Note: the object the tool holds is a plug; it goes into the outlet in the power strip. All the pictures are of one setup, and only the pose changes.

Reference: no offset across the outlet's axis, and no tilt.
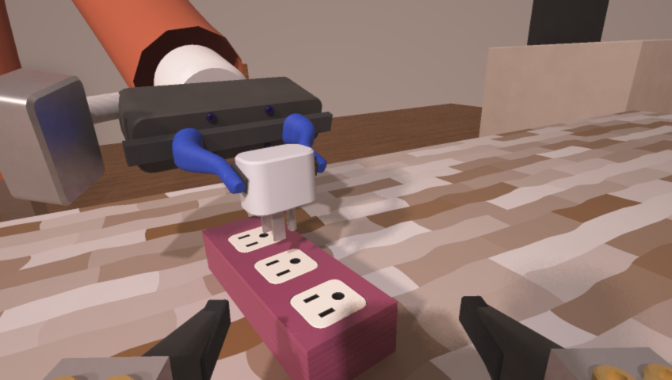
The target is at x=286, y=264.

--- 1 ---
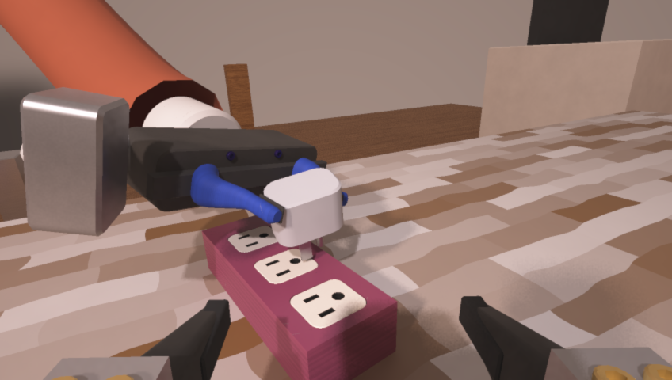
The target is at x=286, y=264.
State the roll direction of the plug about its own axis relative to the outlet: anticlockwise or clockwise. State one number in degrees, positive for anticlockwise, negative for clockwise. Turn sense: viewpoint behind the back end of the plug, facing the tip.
-12

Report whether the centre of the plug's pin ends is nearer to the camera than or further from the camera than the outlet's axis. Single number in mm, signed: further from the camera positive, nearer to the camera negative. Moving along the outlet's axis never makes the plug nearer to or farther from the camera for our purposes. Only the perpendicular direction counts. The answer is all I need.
6.4

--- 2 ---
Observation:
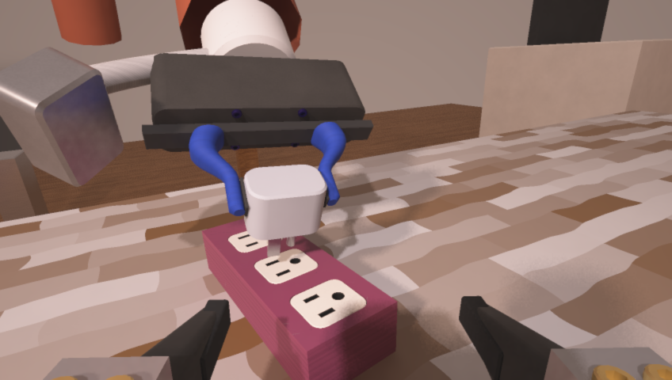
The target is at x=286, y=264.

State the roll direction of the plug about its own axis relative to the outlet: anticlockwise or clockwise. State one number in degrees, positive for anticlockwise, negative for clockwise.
-15

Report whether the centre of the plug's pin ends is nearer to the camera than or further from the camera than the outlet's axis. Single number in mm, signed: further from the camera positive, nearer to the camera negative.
-0.4

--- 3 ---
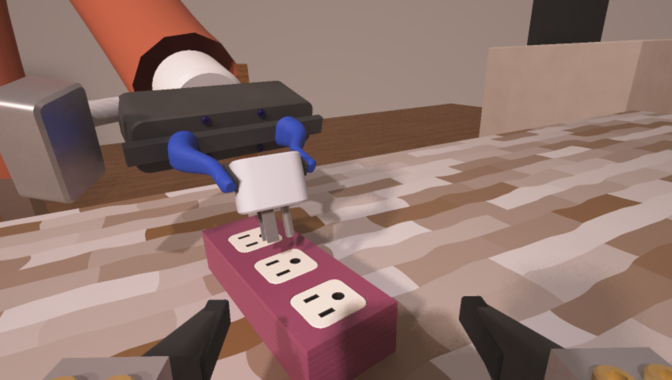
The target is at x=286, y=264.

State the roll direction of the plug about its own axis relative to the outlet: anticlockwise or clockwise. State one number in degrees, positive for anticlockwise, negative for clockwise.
-11

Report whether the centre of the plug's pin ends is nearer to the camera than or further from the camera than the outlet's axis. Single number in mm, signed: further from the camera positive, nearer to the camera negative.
-0.2

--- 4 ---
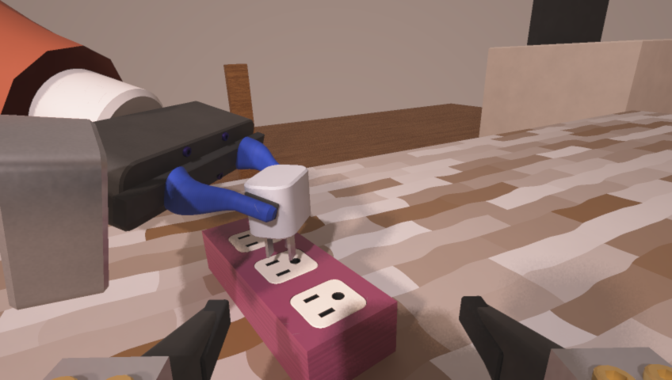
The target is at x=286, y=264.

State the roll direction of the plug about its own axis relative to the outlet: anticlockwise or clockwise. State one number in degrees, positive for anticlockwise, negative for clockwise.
39

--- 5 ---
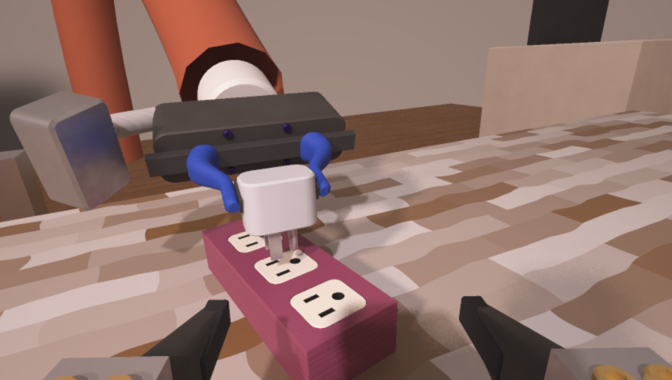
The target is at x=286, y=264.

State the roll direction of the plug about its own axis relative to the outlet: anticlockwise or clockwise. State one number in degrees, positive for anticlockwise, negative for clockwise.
-14

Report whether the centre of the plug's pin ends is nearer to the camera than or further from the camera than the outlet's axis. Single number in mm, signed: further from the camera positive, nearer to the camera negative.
-1.6

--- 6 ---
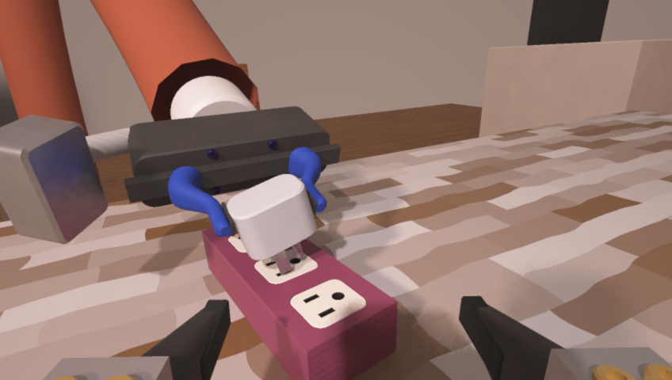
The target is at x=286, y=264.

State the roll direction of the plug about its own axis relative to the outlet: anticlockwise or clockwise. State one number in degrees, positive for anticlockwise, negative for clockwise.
-7

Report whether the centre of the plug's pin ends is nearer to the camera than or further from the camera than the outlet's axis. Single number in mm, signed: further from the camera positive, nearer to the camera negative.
-3.8

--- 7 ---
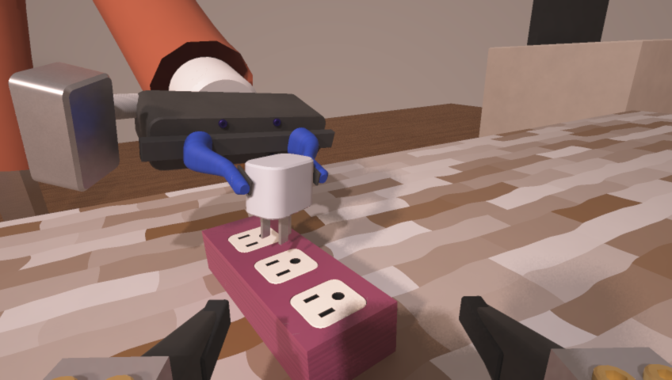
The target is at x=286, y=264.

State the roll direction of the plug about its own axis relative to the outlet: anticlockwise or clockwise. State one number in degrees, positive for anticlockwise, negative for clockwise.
23

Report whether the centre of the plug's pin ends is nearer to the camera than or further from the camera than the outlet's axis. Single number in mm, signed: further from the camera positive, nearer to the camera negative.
8.8
